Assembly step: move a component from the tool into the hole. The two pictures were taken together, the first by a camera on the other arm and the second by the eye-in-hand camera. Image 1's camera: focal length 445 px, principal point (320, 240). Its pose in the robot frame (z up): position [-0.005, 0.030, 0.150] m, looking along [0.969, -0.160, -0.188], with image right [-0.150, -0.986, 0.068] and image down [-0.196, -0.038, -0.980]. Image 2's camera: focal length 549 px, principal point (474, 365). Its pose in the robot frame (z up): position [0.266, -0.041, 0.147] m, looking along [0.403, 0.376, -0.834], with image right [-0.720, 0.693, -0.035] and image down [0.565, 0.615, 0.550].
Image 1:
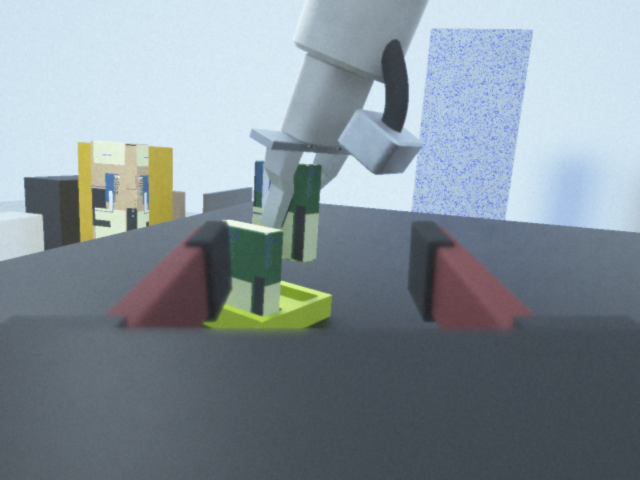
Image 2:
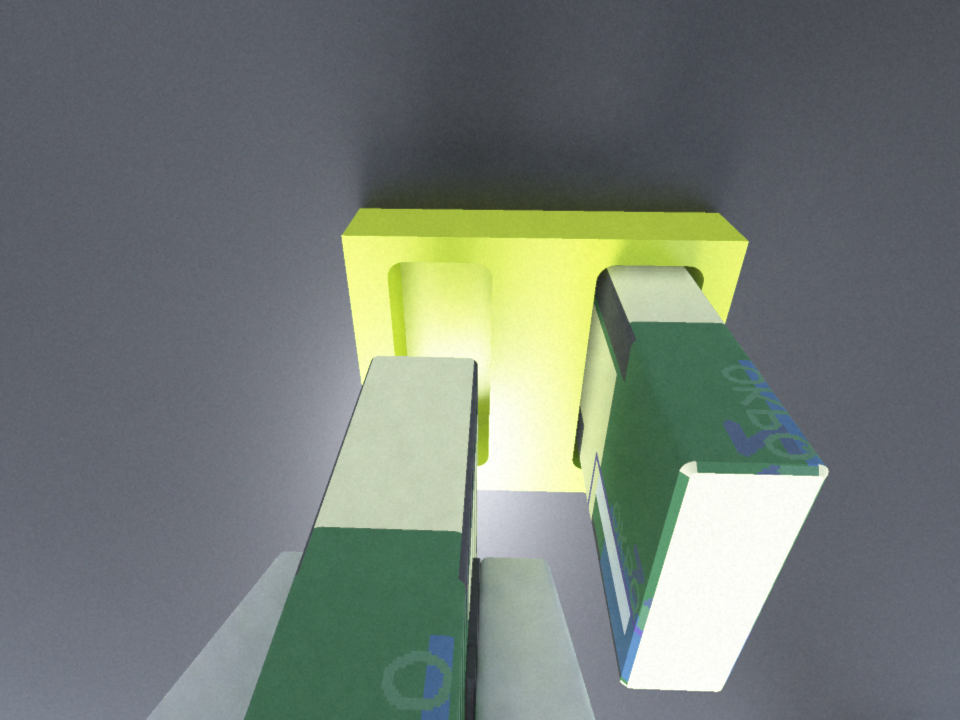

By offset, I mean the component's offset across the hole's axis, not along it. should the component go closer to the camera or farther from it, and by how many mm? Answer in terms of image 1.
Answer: closer to the camera, 1.3 mm

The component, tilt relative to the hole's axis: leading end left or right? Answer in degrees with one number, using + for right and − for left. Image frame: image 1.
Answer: 0

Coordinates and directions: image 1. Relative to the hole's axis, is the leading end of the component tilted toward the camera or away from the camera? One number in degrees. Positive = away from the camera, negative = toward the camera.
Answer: 0

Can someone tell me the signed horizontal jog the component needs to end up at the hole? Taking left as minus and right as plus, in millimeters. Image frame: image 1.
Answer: +1.4 mm

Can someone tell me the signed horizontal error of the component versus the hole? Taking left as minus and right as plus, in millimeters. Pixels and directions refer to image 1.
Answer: -1.4 mm
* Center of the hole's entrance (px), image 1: (283, 290)
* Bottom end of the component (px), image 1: (283, 255)
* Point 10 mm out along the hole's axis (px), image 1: (283, 277)
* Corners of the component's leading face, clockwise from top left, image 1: (252, 251), (265, 248), (315, 259), (302, 262)
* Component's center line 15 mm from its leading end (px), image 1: (284, 235)
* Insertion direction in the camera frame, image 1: [-0.07, 0.98, 0.19]
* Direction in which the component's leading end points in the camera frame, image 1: [-0.06, 0.98, 0.18]
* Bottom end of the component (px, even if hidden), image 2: (431, 468)
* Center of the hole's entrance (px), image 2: (443, 376)
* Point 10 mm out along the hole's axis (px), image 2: (439, 403)
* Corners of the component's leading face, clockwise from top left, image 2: (377, 357), (472, 359), (472, 554), (399, 552)
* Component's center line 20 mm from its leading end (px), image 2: (417, 561)
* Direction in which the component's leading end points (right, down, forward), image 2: [0.04, -0.56, 0.83]
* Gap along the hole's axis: 27.2 mm
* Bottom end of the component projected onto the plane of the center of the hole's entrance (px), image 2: (443, 383)
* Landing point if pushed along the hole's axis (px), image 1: (281, 289)

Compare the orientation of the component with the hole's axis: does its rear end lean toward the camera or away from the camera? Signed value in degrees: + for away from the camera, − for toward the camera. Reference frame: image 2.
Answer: 1
